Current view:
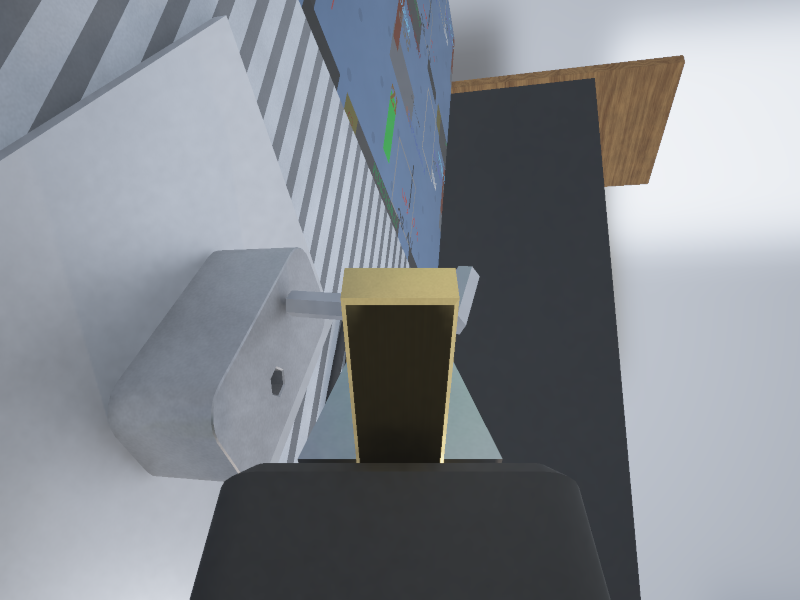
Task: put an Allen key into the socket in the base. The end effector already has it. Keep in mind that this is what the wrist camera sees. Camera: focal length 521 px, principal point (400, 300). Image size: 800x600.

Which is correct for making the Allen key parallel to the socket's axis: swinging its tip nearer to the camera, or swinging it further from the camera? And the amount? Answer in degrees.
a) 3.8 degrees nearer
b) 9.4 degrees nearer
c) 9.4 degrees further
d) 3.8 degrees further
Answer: a

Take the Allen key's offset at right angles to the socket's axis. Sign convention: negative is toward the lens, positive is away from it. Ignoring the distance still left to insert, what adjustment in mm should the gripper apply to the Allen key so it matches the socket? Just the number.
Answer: -4.1

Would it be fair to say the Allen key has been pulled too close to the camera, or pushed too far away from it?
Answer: pushed

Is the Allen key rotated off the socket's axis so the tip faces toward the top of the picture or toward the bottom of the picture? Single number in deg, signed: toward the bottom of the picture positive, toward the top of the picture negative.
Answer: -4.3

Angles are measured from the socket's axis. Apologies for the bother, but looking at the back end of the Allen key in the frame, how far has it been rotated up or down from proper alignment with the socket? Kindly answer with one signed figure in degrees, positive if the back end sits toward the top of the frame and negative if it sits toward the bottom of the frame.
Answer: -4.3°

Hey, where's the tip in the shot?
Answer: (290, 303)

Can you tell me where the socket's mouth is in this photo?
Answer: (278, 381)

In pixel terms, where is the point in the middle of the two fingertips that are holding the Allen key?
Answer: (400, 297)

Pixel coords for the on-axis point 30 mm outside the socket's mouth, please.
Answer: (376, 384)

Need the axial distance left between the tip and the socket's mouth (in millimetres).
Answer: 1.4

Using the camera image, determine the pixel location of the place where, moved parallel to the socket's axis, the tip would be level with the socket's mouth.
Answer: (286, 303)
